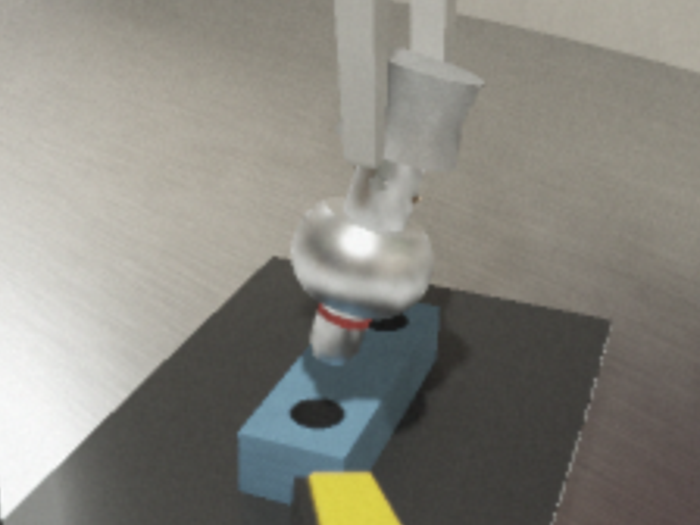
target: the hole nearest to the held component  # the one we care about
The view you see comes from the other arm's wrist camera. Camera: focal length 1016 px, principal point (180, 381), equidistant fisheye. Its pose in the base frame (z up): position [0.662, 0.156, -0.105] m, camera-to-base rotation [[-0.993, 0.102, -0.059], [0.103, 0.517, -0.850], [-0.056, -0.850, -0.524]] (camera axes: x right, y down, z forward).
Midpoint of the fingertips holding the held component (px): (398, 143)
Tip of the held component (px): (330, 356)
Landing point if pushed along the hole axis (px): (329, 411)
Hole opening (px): (317, 413)

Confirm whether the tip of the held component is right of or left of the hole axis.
Right

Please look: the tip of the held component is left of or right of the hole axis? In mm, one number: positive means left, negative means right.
-3.1
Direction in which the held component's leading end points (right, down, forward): [-0.22, 0.85, 0.48]
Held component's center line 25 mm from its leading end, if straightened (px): (332, 270)

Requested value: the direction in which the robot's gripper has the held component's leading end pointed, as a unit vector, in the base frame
[0.27, 0.01, -0.96]
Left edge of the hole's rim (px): (290, 412)

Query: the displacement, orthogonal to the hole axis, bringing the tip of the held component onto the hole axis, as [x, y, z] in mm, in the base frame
[3.2, 0.1, 0.0]
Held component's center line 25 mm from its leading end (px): (357, 271)
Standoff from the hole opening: 17.3 mm
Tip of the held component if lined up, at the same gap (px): (318, 357)
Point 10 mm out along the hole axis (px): (318, 381)

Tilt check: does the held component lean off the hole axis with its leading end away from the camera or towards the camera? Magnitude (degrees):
4° towards

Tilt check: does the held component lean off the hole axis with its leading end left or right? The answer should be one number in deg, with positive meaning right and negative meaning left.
-15

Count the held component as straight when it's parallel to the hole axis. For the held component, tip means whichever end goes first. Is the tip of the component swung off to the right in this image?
No.
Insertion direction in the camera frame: [0.06, 0.85, 0.52]

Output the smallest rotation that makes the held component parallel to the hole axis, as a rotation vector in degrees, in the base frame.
[0, 16, 0]
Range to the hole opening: 27.6 cm
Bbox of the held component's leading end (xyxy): [313, 347, 347, 365]
